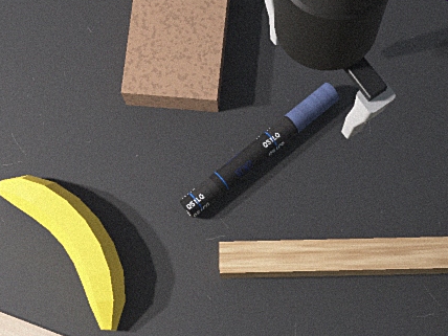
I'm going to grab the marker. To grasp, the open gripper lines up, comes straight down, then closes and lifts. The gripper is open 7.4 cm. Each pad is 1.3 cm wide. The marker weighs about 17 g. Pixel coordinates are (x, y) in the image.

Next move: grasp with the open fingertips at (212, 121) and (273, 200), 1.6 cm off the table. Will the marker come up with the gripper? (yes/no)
no
